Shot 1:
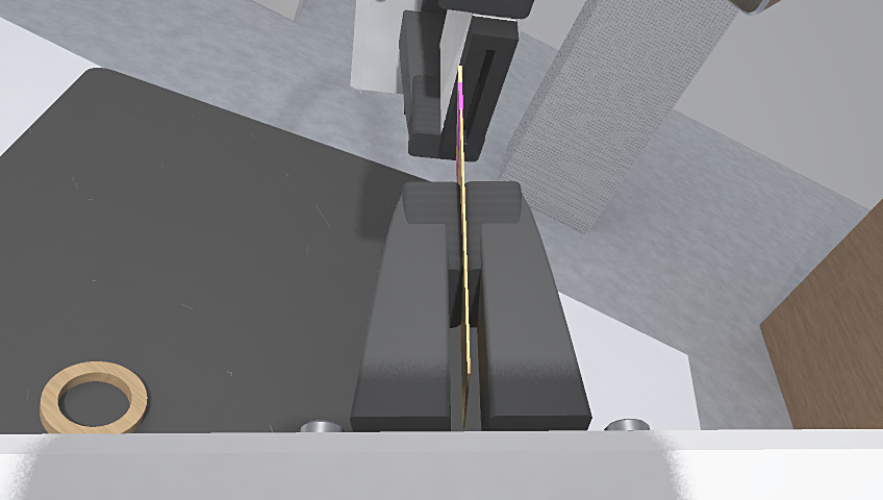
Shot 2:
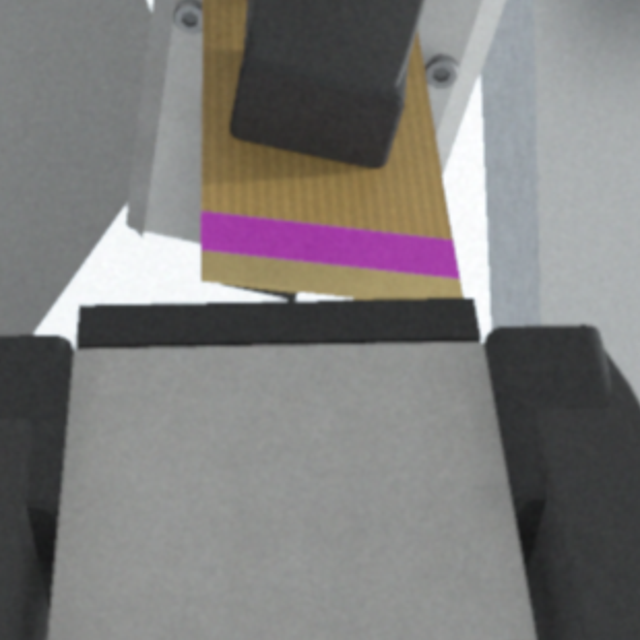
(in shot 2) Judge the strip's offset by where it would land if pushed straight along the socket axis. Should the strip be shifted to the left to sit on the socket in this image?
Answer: Yes
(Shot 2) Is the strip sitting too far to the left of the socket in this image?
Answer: No
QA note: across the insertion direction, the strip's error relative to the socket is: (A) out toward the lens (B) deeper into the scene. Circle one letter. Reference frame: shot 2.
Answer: B
